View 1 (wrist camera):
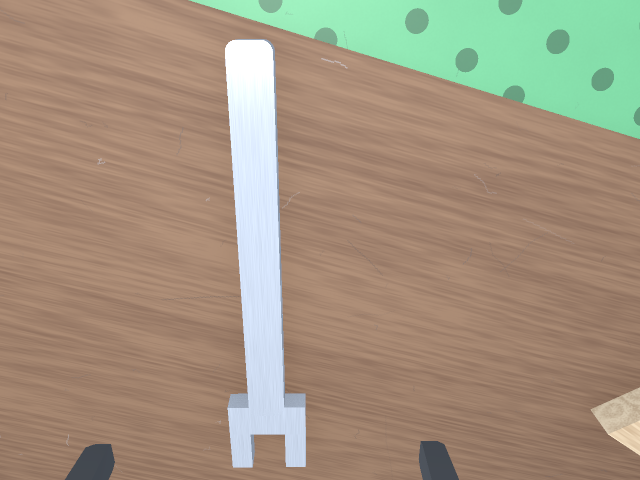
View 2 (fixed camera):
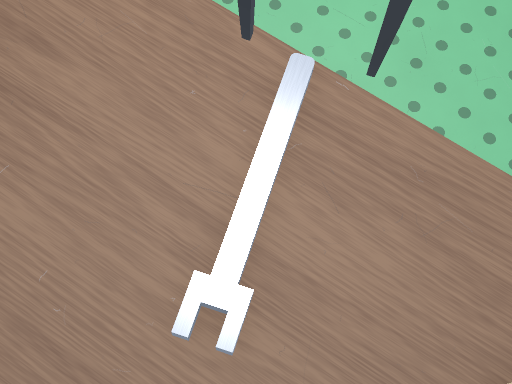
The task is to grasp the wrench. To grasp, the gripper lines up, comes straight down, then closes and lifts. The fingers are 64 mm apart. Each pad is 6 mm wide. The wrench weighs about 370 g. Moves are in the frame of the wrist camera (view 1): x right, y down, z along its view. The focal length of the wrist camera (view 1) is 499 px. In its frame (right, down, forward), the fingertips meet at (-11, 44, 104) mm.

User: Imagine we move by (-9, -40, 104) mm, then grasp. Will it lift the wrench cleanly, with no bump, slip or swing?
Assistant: No
